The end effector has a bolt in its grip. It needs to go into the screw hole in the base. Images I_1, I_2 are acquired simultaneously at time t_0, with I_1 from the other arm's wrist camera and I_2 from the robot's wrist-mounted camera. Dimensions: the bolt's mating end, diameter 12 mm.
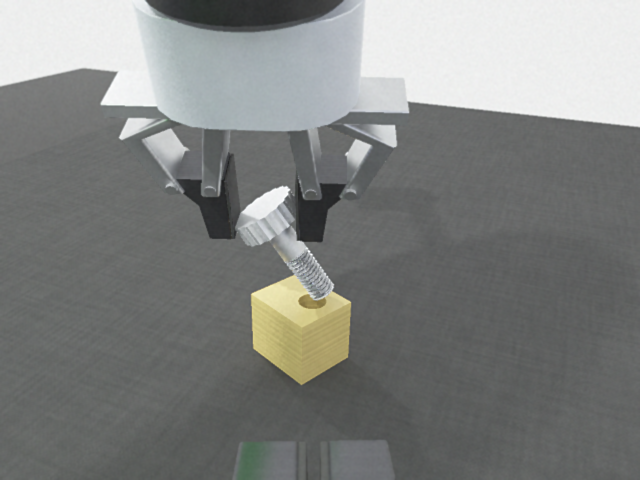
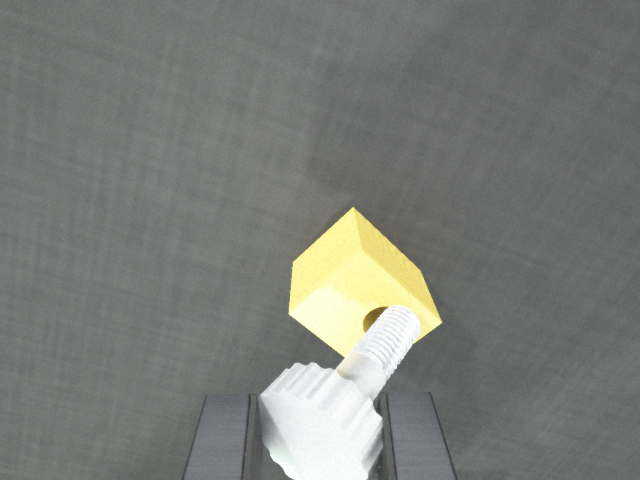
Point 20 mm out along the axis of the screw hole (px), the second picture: (394, 371)
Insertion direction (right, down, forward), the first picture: [-0.02, 0.89, 0.46]
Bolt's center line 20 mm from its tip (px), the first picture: (299, 259)
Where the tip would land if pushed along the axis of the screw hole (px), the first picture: (323, 297)
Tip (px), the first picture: (323, 291)

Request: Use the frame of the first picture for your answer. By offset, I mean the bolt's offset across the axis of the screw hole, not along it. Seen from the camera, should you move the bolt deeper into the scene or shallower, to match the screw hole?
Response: Shallower

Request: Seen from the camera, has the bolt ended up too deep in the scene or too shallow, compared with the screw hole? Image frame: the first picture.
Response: Too deep
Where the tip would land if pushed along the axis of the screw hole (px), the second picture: (400, 315)
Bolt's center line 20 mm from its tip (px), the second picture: (371, 362)
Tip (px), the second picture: (402, 321)

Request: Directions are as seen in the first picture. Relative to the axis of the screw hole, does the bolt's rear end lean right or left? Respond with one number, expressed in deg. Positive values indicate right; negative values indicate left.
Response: -33
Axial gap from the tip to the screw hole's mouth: 3.1 mm
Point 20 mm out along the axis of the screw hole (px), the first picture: (313, 262)
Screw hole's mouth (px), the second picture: (383, 324)
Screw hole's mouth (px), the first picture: (312, 301)

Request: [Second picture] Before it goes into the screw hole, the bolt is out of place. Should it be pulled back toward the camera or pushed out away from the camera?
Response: Pushed out

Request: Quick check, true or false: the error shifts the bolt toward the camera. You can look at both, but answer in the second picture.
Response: True
